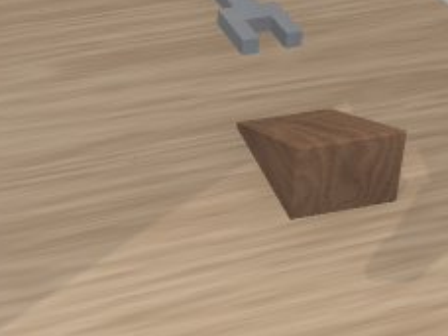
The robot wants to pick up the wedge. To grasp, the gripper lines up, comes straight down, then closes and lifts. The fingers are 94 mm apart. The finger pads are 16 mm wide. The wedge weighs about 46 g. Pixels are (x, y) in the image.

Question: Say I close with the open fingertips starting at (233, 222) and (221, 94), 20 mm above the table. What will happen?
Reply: The fingers miss it, and close on air.
